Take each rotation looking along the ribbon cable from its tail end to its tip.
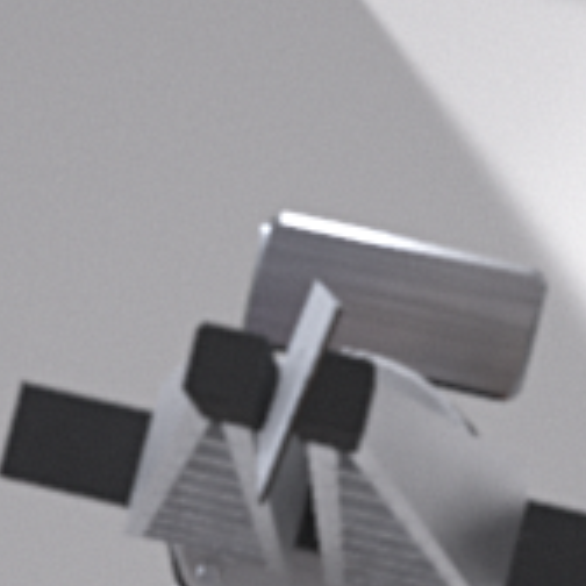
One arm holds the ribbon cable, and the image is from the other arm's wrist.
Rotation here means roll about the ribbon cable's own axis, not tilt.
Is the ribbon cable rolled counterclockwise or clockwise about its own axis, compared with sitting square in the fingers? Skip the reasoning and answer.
counterclockwise
